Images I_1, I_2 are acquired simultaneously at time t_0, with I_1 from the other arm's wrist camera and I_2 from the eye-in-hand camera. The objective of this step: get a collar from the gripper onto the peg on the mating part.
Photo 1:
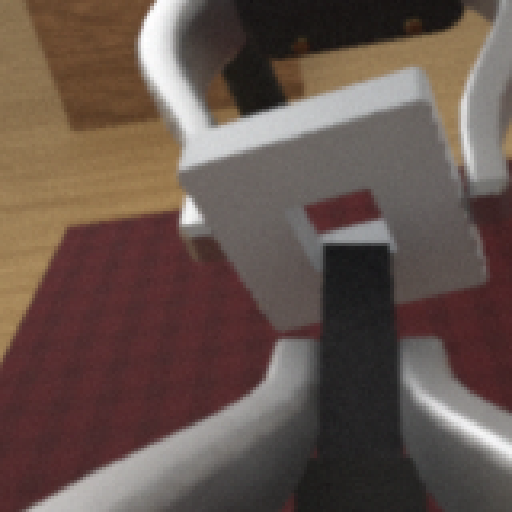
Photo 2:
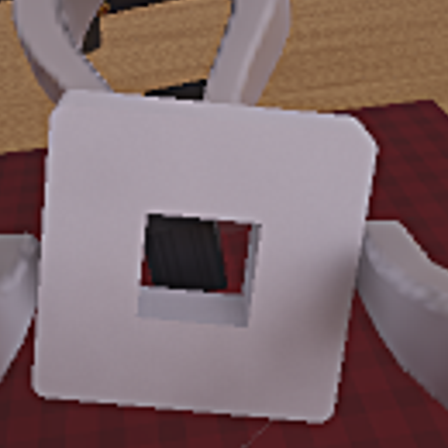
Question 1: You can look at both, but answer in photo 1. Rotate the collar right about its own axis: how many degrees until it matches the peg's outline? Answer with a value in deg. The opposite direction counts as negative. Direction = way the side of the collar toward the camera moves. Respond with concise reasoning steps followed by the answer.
Across its leading end, its midline runs from (229, 261) to (462, 200)
Matched to the peg, that would run from (218, 233) to (465, 229)
So it's rolled about 18° left
=> 18
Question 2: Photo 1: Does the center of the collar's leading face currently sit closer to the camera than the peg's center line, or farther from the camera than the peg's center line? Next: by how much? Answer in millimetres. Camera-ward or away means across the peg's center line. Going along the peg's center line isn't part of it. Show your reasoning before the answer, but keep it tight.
Photo 1: leading end at (341, 231), peg at (357, 266)
Photo 2: leading end at (196, 243), peg at (184, 262)
Let g be the gap along the axis, d the offset away from photo 1's camera, and s the offset to the right in photo 1
s ≈ -3.0 mm
In photo 1 it looks 6.5 mm out along the axis: 0.72 g - 0.7 d - 0.01 s = 6.5
In photo 2 it looks -3.0 mm out along the axis: 0.41 g + 0.89 d + 0.2 s = -3.0
Solving: g = 4.4 mm, d = -4.7 mm
=> 4.7 mm closer
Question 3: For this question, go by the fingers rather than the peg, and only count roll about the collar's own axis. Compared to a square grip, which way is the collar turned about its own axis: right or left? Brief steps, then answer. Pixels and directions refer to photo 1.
Across its leading end, its midline runs from (229, 261) to (462, 200)
Square in the fingers, that would run from (222, 249) to (465, 213)
So it's rolled about 8° left
=> Left
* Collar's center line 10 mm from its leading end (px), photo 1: (341, 197)
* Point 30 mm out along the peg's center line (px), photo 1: (356, 166)
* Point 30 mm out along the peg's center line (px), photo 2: (186, 357)
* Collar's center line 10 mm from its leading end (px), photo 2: (198, 270)
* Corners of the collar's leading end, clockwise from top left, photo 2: (61, 87), (363, 116), (320, 385), (42, 359)
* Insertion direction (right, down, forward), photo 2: [0.01, -0.23, 0.97]
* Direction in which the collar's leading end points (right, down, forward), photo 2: [0.01, -0.24, 0.97]
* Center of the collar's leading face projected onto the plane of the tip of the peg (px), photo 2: (195, 232)
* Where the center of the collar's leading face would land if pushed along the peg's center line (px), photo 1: (341, 248)
